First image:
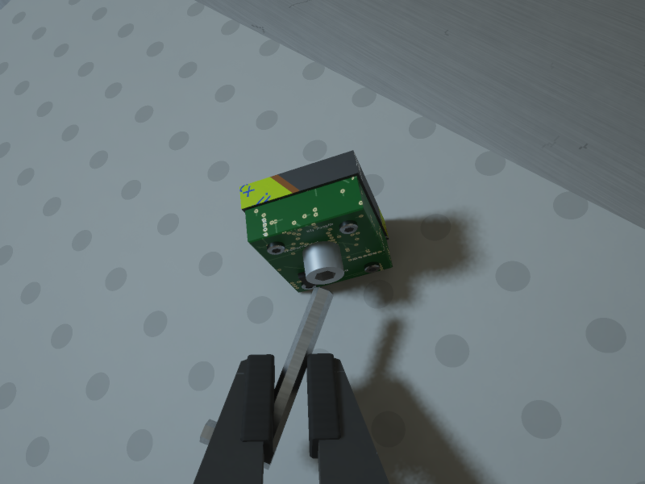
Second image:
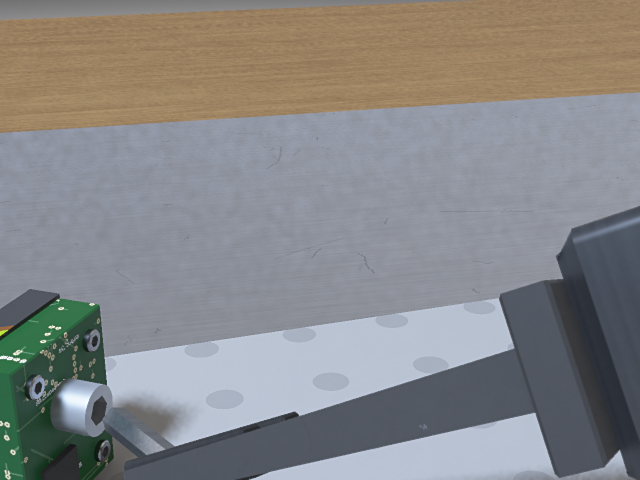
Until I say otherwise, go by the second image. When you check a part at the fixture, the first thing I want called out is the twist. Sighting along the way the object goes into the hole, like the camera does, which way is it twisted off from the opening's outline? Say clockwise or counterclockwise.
clockwise
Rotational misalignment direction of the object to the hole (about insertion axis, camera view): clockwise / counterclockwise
clockwise
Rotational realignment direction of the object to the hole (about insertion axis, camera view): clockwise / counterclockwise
counterclockwise
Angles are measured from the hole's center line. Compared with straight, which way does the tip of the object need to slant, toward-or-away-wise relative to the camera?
Toward the camera
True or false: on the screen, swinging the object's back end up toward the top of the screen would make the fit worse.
False
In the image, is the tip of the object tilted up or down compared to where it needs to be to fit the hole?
up
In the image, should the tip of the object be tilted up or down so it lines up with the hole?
down
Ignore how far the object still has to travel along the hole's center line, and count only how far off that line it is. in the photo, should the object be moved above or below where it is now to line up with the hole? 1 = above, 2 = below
1
